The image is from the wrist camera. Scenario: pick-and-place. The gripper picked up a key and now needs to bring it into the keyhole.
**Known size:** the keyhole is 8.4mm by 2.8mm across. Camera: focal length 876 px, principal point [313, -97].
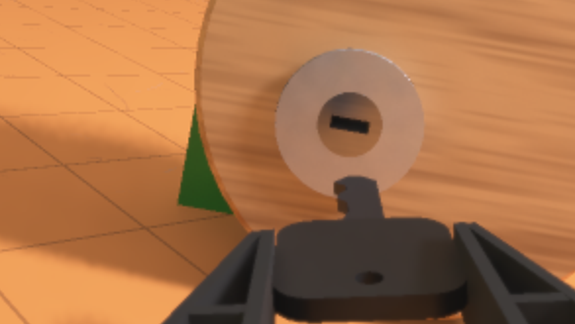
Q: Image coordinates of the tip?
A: [353, 182]

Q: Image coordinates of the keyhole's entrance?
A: [349, 124]

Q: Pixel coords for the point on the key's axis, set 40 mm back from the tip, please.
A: [368, 277]

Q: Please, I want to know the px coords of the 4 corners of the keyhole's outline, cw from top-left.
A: [331, 114], [370, 121], [368, 134], [329, 127]

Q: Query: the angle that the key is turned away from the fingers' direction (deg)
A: 0°

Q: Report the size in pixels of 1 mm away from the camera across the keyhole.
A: 4.7

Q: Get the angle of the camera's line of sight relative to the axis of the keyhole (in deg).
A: 15°

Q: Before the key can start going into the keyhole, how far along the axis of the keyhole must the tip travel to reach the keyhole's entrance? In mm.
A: 23.4 mm

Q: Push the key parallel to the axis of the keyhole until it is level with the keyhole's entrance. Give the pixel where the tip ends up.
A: [348, 144]

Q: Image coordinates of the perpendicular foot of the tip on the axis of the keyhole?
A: [355, 158]

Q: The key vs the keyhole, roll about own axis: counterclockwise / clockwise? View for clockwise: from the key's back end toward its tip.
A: Counterclockwise

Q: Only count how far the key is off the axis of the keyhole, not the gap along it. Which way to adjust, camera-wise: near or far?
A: Near.
